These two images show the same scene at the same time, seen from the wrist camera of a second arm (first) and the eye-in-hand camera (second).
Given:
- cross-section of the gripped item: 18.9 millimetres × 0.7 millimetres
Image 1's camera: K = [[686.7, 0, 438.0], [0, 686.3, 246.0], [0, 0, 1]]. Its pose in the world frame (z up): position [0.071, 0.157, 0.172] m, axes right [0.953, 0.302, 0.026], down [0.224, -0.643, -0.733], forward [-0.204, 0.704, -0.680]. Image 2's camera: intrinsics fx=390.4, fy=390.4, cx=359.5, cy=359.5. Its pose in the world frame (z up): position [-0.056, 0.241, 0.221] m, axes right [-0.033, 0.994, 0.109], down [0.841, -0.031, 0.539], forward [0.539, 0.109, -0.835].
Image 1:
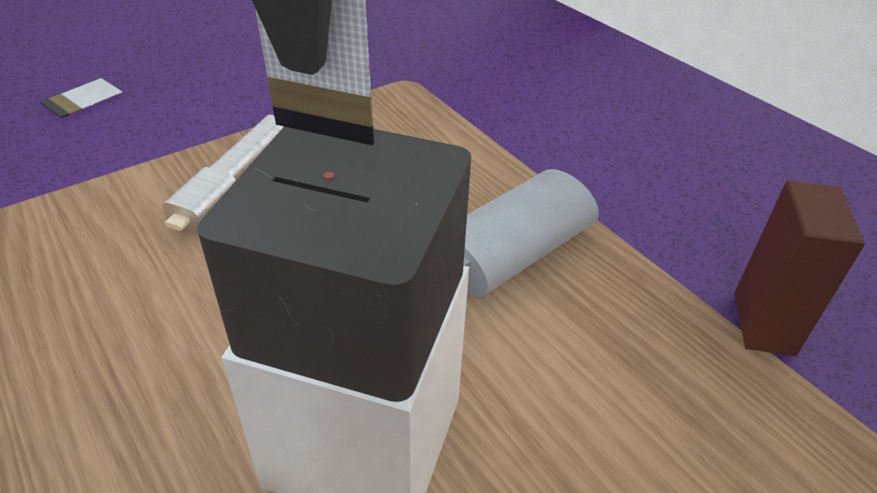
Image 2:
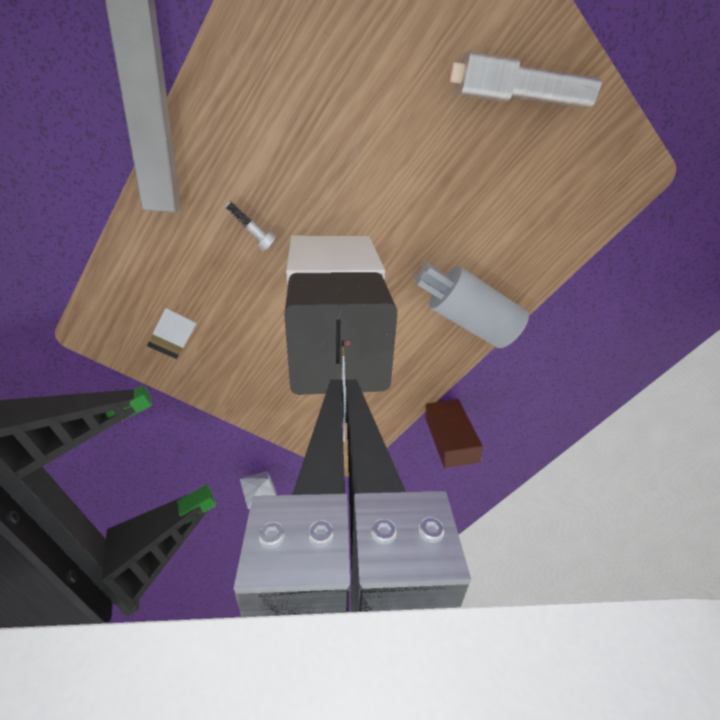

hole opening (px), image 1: (320, 188)
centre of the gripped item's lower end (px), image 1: (324, 133)
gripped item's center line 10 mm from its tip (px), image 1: (318, 85)
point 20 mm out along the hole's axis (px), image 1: (310, 95)
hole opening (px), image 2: (337, 343)
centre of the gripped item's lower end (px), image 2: (342, 363)
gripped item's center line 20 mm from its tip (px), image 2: (343, 397)
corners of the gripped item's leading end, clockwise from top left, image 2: (341, 340), (343, 340), (343, 383), (341, 383)
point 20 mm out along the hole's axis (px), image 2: (341, 372)
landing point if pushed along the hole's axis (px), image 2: (340, 346)
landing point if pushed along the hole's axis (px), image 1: (329, 186)
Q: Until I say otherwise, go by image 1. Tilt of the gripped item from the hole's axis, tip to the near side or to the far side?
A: far side
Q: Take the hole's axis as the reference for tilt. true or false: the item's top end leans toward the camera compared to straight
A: true
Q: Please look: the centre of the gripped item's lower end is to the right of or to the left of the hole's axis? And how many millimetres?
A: 1.7 mm right
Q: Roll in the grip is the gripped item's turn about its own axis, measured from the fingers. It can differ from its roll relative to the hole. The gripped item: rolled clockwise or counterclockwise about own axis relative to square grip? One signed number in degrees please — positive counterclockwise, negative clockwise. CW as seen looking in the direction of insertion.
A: 0
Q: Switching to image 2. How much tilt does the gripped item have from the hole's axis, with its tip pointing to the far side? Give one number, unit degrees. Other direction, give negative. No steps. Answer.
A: 0
